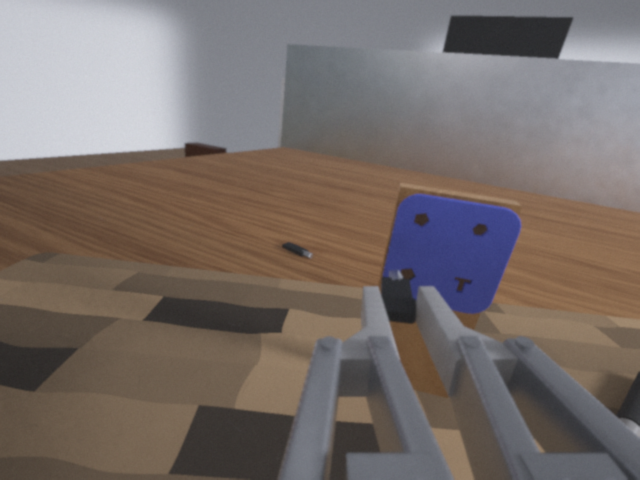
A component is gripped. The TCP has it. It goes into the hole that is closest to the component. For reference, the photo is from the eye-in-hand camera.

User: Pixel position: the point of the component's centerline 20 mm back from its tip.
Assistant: (395, 292)

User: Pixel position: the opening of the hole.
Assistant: (407, 274)

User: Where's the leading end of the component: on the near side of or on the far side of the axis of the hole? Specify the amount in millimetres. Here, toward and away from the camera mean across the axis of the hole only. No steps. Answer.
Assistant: 6 mm to the near side

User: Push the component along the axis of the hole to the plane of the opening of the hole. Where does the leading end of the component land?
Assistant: (394, 264)

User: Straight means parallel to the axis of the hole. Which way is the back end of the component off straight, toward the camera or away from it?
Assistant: Toward the camera, by 5°.

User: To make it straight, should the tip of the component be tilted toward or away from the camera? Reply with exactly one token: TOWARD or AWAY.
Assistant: TOWARD

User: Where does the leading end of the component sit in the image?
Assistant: (394, 275)

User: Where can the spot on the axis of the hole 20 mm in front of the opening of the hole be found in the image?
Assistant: (409, 294)

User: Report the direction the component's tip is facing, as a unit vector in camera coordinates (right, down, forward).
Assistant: [0.20, -0.29, 0.94]

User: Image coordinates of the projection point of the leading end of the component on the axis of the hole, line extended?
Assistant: (408, 285)
